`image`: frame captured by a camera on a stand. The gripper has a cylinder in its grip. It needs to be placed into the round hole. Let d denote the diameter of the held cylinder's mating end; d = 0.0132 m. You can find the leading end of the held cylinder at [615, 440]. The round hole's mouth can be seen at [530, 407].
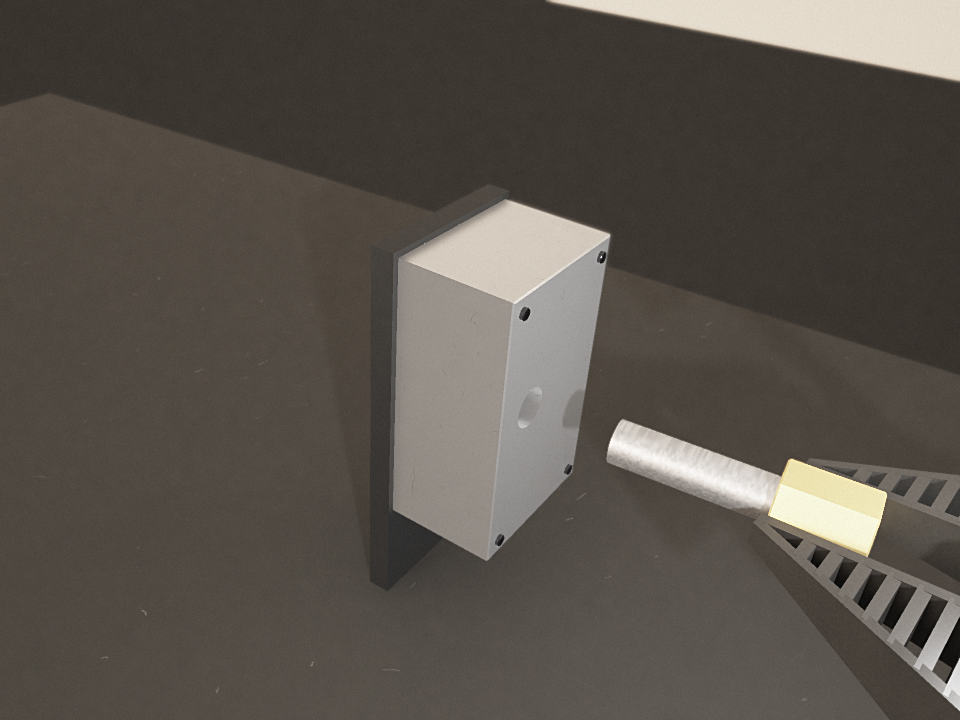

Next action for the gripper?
Swing the cylinder's tail end 4° down in the image and 5° closer to the camera, pivoting on its leading end. Move the cylinder 1.3 mm down in the image and 1.3 mm farther from the camera. Then slide it straight in.

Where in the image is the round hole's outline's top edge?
[539, 386]

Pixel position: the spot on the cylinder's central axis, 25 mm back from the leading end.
[699, 472]

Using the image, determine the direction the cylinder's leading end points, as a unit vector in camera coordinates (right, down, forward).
[-0.88, -0.31, 0.36]

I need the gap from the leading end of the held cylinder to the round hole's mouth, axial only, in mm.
28.9

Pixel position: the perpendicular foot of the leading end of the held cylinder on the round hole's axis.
[615, 445]

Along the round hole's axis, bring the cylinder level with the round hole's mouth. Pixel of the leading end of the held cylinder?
[530, 403]
